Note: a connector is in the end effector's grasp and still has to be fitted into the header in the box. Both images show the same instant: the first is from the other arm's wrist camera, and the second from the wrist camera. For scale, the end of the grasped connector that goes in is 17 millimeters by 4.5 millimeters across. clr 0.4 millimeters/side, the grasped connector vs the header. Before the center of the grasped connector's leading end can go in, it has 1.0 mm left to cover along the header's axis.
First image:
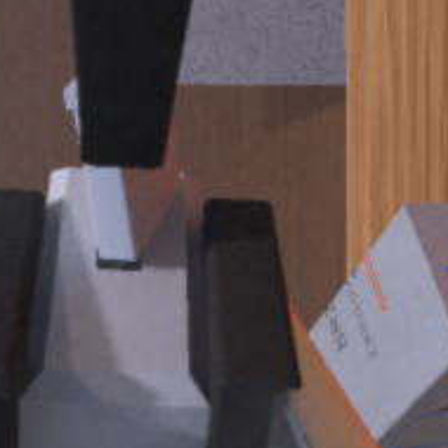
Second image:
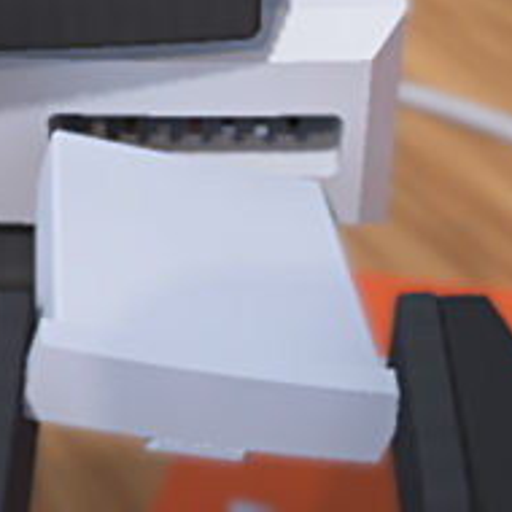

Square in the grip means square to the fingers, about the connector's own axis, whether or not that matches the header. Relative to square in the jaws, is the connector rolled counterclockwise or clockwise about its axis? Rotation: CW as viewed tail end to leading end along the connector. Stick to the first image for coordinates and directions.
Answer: Clockwise
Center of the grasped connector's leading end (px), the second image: [180, 184]

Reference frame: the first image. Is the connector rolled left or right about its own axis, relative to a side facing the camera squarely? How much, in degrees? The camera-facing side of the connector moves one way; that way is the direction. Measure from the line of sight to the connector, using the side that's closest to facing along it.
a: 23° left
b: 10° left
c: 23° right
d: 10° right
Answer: a
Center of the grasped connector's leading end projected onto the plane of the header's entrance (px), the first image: [142, 226]
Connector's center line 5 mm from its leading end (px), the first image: [136, 182]
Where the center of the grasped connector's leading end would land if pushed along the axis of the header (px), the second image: [180, 174]

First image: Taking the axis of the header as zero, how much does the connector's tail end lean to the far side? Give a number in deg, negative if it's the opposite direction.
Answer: 6
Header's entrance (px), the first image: [122, 220]

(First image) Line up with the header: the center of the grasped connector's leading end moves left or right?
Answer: Left

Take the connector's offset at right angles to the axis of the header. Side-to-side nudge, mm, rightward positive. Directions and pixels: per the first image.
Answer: -2.4 mm

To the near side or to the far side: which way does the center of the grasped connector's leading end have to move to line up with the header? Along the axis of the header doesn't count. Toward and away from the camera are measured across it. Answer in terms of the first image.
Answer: Far side

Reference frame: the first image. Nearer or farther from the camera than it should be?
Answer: nearer
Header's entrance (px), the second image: [195, 147]
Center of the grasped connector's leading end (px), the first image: [142, 220]
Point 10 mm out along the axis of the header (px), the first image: [125, 149]

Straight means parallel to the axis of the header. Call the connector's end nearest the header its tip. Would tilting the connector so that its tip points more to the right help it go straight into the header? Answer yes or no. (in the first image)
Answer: no

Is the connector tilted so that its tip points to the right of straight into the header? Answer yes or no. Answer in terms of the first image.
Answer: yes

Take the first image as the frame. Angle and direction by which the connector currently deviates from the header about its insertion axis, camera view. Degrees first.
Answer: 17° clockwise

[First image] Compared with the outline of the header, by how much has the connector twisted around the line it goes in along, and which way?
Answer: Clockwise, 17°.
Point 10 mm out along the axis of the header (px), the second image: [193, 266]

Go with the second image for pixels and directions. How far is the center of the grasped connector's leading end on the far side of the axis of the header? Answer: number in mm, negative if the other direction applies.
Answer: 2.4
